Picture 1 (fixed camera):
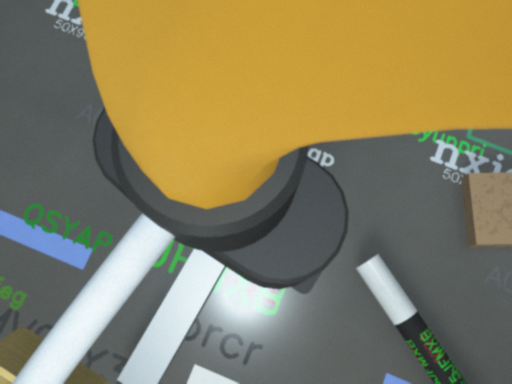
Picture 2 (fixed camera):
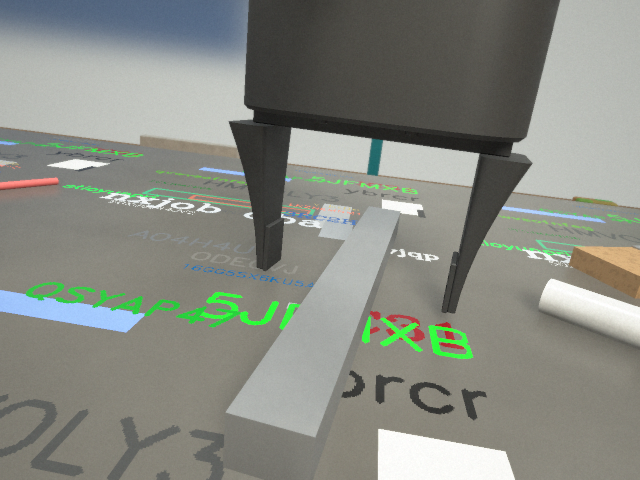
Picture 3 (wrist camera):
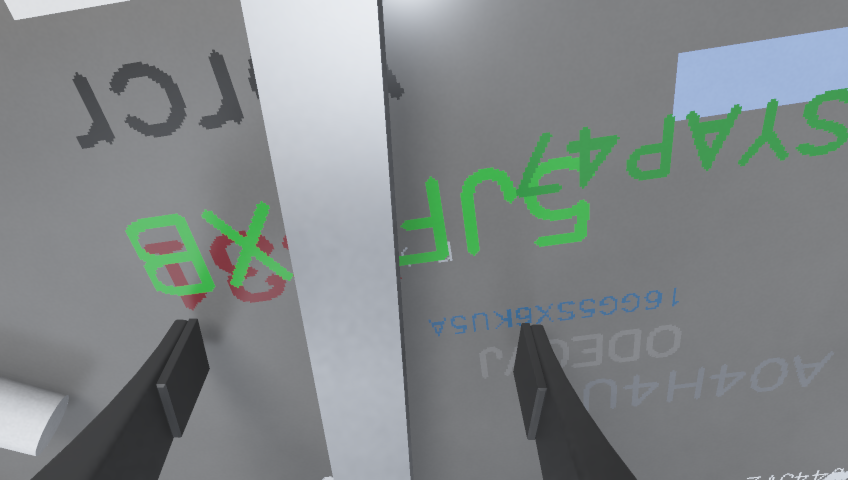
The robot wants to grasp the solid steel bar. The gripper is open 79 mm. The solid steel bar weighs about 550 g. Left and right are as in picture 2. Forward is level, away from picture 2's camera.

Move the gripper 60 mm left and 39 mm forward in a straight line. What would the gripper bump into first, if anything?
The solid steel bar
